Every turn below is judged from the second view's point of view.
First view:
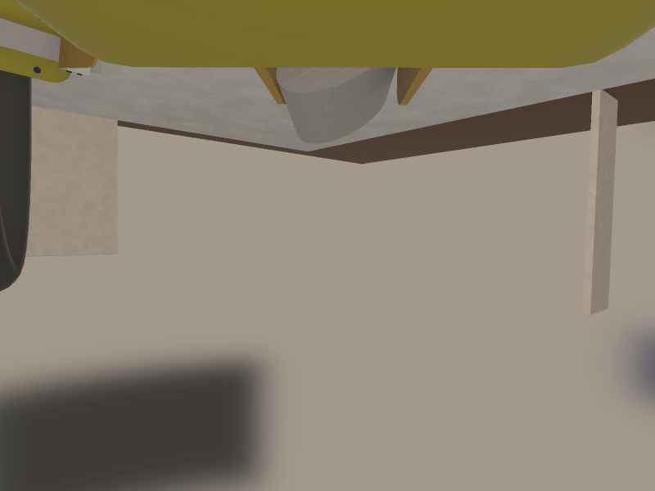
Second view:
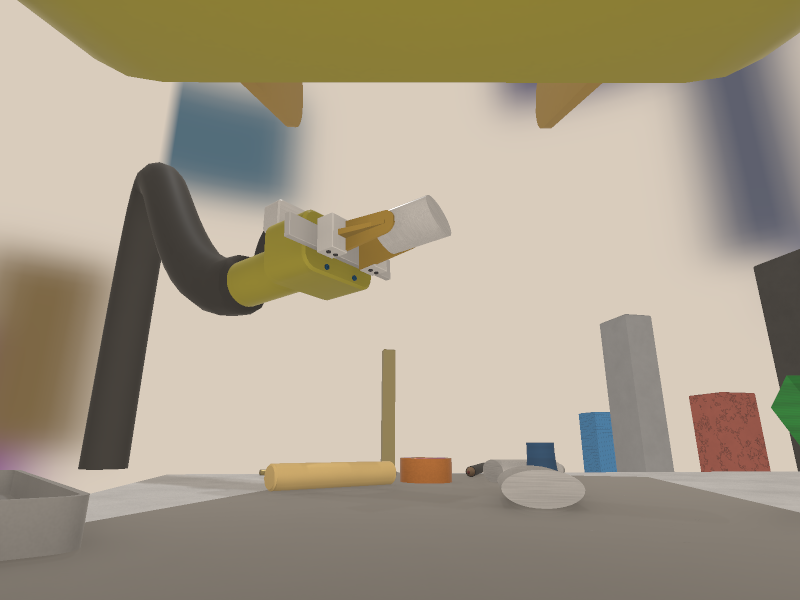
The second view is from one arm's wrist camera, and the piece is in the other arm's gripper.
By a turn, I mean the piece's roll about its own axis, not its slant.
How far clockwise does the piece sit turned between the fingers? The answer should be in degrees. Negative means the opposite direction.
29

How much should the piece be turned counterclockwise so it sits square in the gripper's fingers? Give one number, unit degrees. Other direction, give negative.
29
